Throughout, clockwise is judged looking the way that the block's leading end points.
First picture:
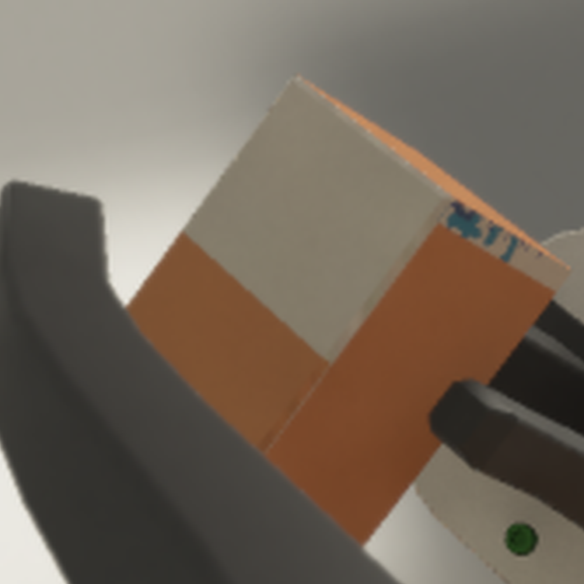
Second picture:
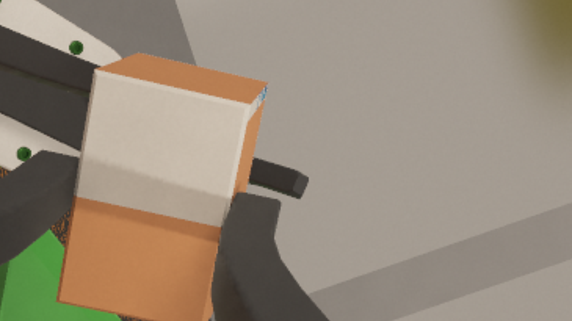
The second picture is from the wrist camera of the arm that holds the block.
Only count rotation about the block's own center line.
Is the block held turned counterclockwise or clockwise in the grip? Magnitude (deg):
0.0 deg
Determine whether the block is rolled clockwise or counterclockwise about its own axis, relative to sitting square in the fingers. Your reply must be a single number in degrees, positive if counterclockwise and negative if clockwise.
0.0
